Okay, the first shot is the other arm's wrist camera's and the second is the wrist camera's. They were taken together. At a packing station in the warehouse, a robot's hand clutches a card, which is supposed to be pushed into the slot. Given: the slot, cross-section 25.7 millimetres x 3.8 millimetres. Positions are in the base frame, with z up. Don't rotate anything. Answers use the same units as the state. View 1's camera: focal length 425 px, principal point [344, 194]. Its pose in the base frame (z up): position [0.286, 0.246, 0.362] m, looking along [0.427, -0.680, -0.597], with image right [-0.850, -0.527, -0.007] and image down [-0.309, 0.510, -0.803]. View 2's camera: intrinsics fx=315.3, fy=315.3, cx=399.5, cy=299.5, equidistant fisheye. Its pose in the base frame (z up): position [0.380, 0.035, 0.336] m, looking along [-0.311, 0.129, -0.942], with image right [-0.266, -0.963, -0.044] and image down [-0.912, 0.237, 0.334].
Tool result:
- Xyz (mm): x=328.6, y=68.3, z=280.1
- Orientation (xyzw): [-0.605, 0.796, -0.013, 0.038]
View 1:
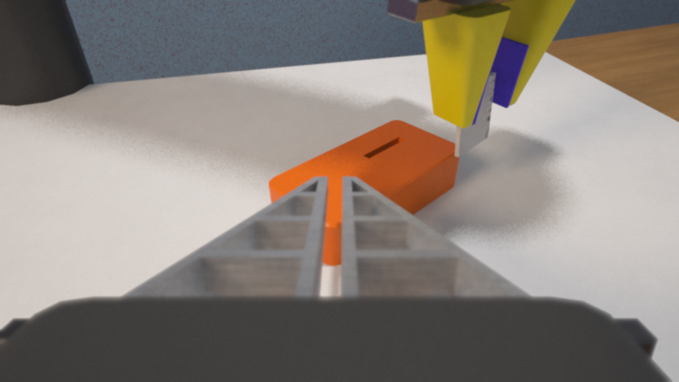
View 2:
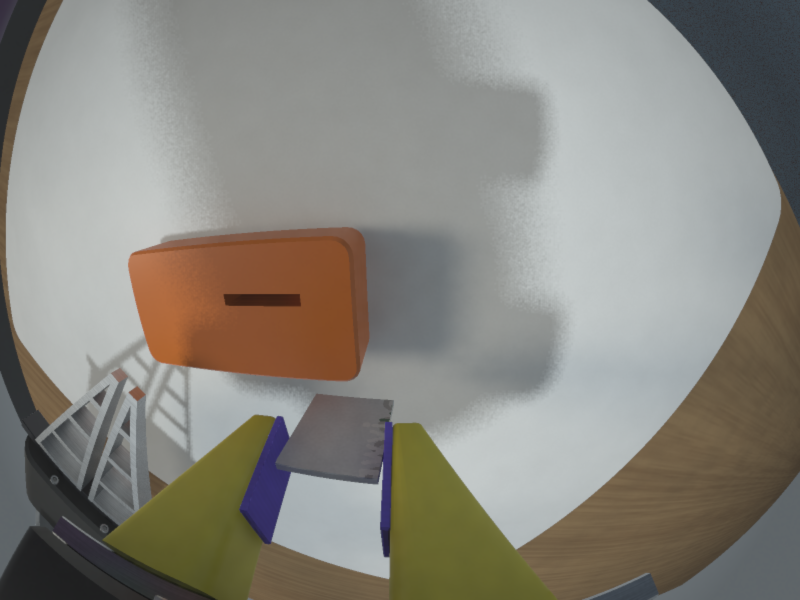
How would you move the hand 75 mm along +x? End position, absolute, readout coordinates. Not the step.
x=403.6, y=68.3, z=280.1
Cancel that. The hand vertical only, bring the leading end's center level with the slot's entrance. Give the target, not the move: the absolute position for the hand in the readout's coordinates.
x=328.6, y=68.3, z=277.4
